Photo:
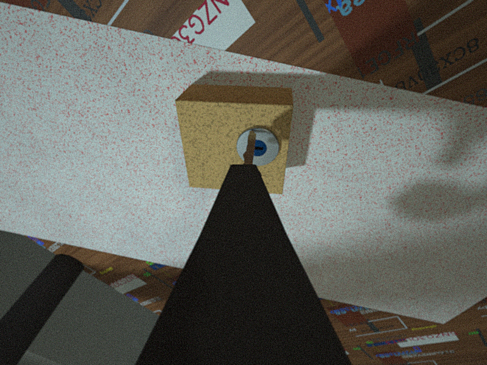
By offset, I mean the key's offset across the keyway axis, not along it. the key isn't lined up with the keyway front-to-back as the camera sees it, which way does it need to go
back, away from the camera
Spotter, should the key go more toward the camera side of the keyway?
No
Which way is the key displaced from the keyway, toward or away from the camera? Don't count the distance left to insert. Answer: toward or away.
toward
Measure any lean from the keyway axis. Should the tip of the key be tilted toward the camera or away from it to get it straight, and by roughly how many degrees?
Away from the camera, 14°
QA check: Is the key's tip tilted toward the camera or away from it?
The tip is tilted 14° toward the camera.
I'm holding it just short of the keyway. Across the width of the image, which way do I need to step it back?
To the right.
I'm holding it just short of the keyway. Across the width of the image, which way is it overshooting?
To the left.
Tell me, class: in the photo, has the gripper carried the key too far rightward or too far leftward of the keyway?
It has carried it too far leftward.
